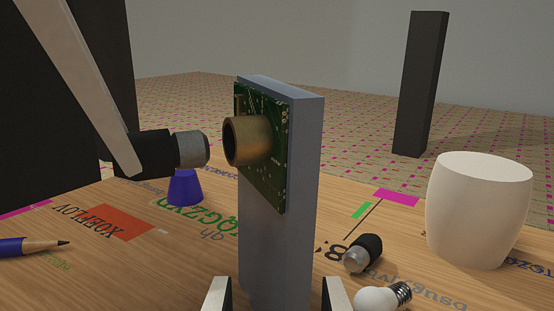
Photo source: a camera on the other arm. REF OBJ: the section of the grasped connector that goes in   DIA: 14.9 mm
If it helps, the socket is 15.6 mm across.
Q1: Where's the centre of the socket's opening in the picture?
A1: (229, 142)
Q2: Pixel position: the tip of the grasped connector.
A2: (206, 147)
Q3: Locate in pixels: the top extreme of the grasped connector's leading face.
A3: (204, 134)
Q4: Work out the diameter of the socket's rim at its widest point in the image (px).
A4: 38
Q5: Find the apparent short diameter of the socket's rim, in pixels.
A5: 11
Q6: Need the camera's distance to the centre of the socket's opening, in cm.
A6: 15.3 cm
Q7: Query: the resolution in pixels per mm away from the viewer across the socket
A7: 0.7
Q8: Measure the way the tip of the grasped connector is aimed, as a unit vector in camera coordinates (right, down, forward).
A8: [0.91, -0.13, 0.39]
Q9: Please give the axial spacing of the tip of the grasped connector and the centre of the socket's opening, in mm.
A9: 9.3
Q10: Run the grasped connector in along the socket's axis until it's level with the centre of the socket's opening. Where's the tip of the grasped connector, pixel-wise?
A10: (229, 145)
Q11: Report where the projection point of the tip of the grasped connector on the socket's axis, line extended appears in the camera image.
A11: (206, 144)
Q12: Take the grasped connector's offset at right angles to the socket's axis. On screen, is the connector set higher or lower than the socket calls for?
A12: lower
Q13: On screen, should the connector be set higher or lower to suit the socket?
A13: higher
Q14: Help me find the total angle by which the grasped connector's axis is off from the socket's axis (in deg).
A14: 1
